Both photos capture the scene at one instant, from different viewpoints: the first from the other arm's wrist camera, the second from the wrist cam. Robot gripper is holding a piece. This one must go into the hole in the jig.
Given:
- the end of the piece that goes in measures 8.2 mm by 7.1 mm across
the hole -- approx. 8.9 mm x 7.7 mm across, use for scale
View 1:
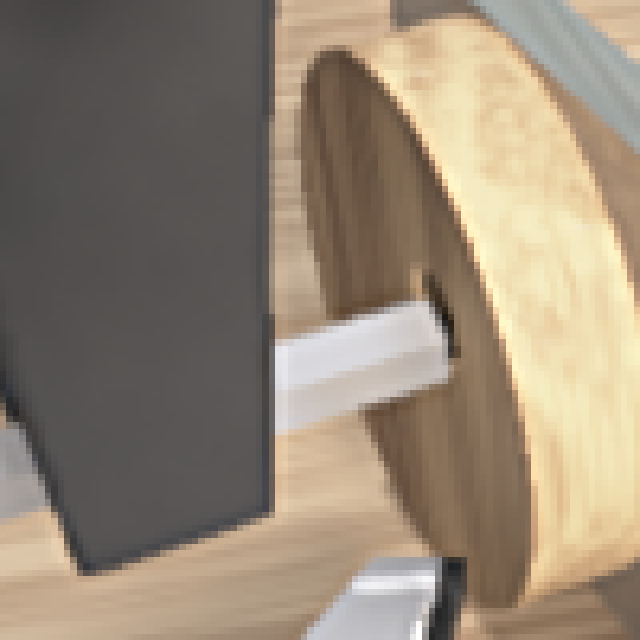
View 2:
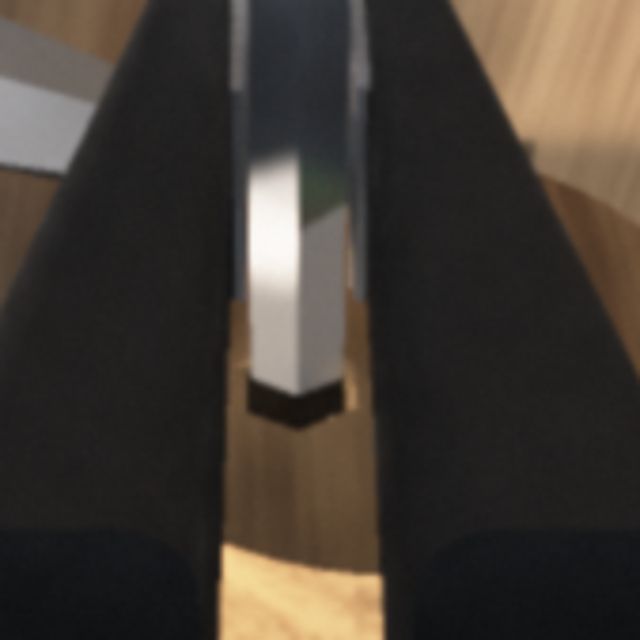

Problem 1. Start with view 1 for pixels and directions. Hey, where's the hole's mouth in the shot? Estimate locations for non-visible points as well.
(434, 316)
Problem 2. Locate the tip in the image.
(434, 338)
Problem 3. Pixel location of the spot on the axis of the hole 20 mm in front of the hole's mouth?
(215, 384)
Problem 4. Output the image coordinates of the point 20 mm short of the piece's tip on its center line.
(217, 405)
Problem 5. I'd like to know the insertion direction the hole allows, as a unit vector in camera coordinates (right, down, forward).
[0.88, -0.32, 0.34]
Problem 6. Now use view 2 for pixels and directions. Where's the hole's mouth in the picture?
(296, 385)
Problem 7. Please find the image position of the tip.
(297, 364)
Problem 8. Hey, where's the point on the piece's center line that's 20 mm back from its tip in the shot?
(297, 150)
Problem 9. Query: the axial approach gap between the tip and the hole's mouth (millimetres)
0
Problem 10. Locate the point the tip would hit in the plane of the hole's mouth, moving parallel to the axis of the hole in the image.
(297, 366)
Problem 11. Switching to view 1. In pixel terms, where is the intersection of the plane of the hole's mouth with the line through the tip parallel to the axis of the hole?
(436, 337)
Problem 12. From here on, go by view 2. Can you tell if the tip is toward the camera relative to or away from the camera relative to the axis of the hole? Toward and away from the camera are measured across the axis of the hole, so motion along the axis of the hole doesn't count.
away
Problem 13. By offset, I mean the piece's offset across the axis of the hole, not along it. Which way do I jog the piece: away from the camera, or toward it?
toward
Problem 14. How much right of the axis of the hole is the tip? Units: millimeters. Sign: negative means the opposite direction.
0
